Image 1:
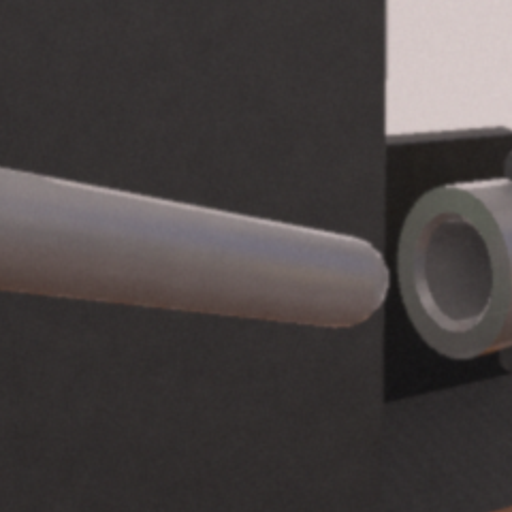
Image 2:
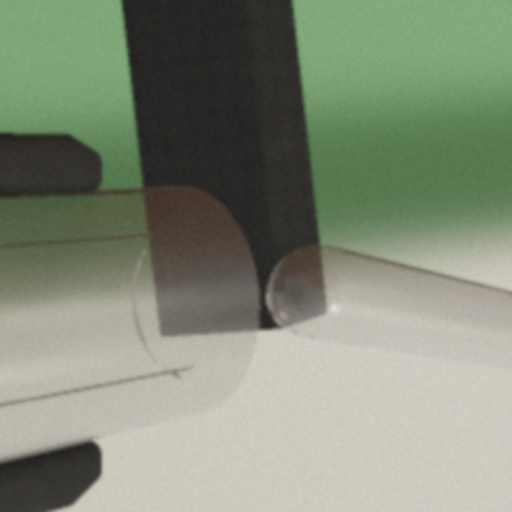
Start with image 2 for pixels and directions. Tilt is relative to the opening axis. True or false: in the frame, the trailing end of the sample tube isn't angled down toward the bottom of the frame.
False

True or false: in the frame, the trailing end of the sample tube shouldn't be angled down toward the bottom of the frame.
True

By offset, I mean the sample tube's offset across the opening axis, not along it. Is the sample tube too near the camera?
No

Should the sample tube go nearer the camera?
Yes
